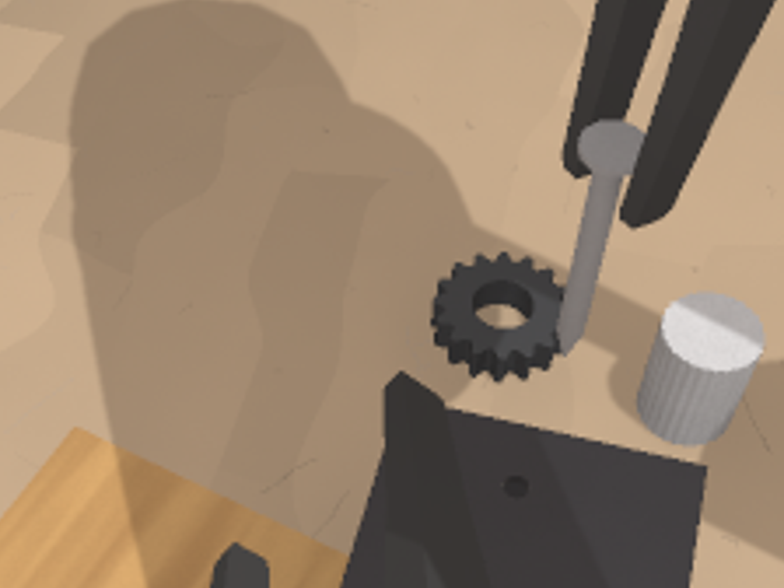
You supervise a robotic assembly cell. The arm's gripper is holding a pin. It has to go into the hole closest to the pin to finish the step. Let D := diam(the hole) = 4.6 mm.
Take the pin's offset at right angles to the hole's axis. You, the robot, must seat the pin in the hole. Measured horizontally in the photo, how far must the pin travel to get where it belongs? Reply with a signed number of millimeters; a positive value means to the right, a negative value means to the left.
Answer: -2.8 mm
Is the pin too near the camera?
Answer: Yes
